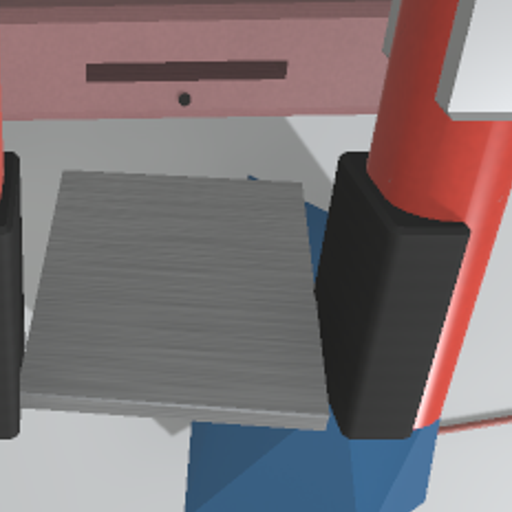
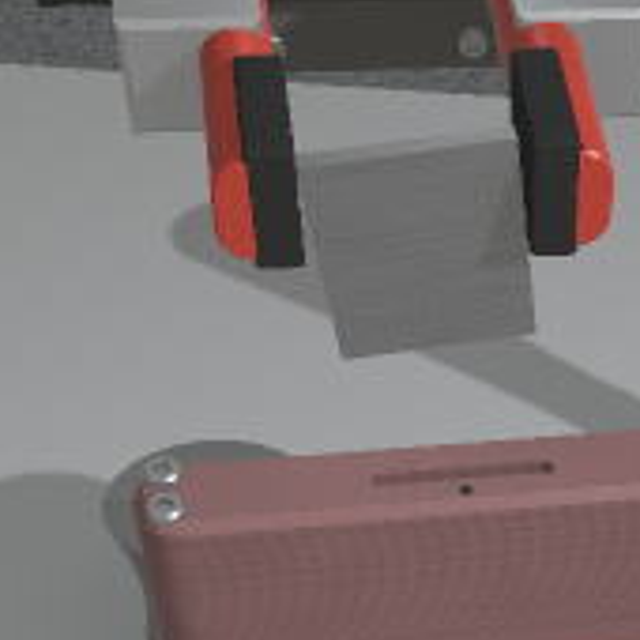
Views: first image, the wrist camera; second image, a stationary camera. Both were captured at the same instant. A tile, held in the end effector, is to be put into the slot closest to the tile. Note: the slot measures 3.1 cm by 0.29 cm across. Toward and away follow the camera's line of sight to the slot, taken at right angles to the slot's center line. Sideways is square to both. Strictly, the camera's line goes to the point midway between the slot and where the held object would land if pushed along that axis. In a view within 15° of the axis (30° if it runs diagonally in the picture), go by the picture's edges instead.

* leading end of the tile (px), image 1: (180, 182)
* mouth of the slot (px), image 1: (186, 71)
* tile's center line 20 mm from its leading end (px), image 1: (176, 278)
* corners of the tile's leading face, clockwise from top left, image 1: (63, 169), (301, 181), (298, 196), (63, 184)
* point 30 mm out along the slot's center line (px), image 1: (212, 137)
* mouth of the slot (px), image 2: (463, 473)
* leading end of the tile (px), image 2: (439, 341)
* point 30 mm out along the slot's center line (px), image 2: (461, 334)
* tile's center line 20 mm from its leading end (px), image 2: (423, 253)
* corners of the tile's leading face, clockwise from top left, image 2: (341, 349), (534, 322), (536, 334), (342, 361)
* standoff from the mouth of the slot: 33.0 mm
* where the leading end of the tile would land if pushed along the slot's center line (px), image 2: (443, 495)
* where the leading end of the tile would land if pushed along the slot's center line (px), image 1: (158, 103)

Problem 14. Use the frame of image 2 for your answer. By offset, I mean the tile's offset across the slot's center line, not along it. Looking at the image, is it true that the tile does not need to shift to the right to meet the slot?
No

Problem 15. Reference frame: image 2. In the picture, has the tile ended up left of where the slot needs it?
Yes

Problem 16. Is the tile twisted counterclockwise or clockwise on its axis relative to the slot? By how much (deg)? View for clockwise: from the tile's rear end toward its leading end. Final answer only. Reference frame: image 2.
1° clockwise

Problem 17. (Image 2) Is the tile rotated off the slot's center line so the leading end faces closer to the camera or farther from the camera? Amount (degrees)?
11° farther

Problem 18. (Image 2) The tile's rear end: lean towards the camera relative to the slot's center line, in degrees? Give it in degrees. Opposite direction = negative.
11

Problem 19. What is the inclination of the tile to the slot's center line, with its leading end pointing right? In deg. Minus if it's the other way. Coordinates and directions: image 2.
5

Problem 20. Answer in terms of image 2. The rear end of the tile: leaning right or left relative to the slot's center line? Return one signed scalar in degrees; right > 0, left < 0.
-5

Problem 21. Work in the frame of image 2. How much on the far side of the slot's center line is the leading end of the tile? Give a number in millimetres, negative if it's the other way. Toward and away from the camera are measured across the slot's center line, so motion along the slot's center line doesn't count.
-5.3

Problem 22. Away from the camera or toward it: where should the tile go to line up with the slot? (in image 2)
Away from it
